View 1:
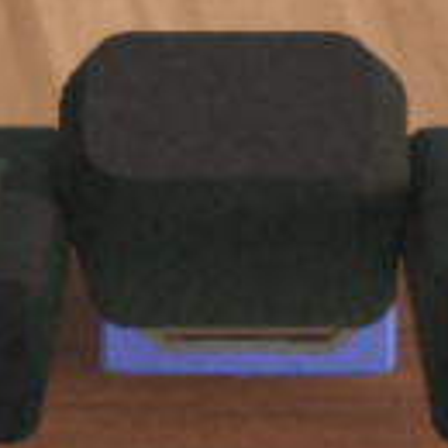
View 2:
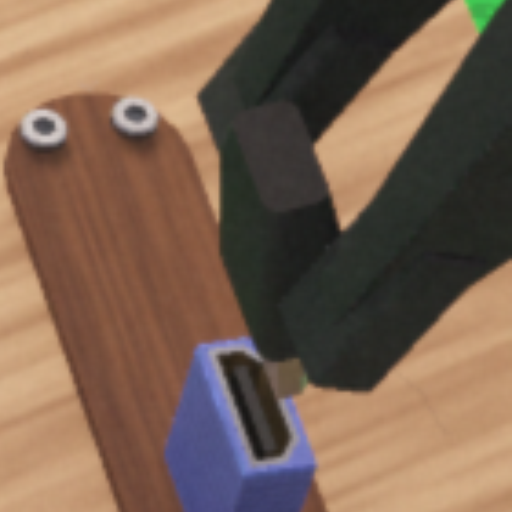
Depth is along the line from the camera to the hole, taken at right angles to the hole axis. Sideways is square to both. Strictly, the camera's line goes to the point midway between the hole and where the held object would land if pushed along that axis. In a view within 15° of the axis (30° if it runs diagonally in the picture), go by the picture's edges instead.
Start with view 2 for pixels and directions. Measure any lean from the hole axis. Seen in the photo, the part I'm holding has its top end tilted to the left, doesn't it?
Yes

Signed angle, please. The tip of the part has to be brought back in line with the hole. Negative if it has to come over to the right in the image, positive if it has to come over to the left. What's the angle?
9°

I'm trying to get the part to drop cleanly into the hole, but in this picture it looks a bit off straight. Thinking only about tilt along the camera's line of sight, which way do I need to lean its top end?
Away from the camera

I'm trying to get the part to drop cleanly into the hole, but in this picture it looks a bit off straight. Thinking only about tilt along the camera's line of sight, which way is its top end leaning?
Toward the camera
